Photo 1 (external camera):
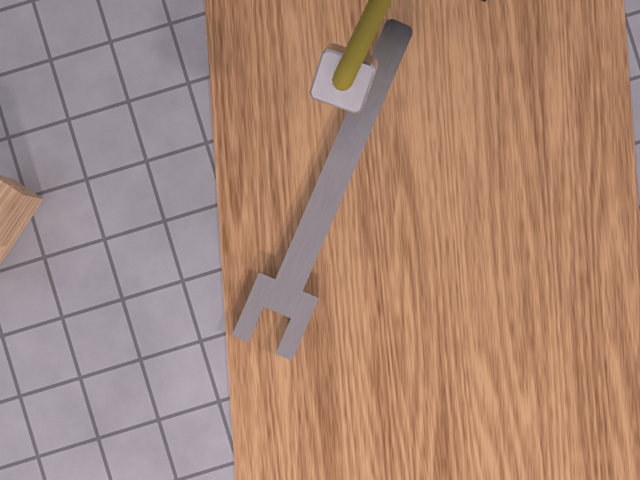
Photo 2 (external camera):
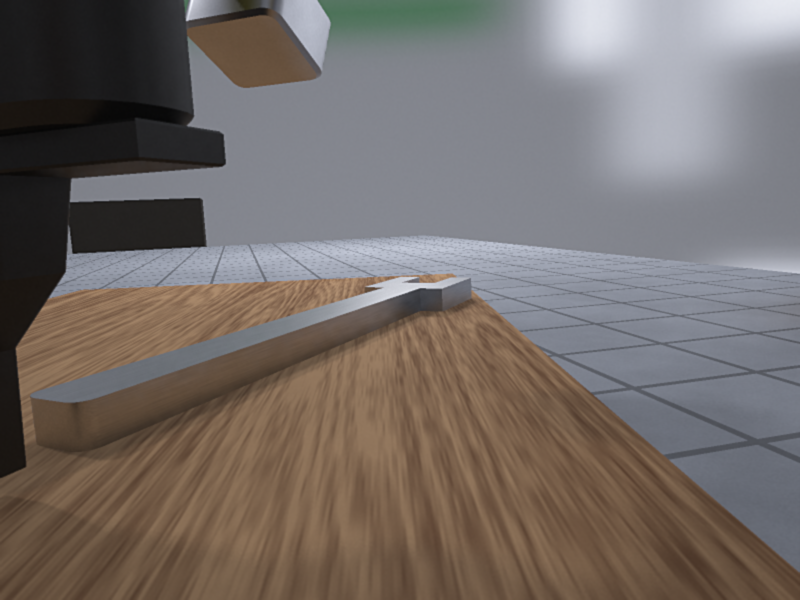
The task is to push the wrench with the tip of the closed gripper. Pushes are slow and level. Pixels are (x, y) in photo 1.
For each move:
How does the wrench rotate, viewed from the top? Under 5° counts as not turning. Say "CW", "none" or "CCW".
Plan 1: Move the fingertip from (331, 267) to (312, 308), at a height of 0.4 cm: none
